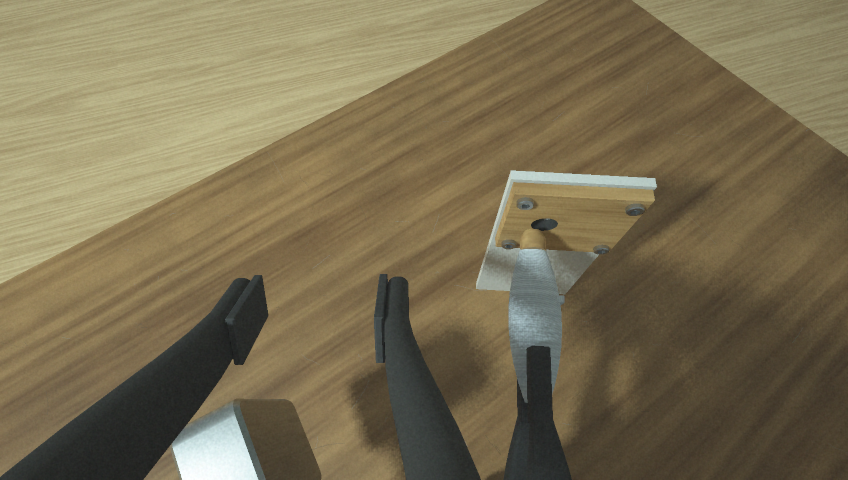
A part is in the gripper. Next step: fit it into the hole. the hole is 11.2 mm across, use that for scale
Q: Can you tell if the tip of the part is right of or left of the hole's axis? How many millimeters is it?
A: left, 5 mm
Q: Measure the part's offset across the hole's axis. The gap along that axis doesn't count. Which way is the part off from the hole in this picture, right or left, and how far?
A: Left, 5 mm
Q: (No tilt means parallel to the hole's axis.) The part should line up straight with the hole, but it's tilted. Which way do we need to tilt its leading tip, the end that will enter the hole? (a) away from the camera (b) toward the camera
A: a
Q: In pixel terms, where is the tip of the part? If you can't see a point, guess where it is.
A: (532, 231)
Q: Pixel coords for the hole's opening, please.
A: (544, 224)
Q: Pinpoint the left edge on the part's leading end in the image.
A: (523, 232)
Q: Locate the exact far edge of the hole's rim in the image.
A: (544, 230)
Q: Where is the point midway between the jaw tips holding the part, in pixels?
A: (532, 350)
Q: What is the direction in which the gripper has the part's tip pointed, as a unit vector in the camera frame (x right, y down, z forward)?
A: [0.05, -0.94, 0.33]
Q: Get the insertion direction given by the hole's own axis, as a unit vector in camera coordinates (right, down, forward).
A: [0.06, -0.89, 0.44]
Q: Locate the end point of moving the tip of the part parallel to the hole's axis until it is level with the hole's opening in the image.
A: (532, 226)
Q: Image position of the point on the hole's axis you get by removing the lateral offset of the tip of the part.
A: (544, 230)
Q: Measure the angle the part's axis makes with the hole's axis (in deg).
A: 7°
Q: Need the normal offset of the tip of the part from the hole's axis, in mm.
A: 5 mm
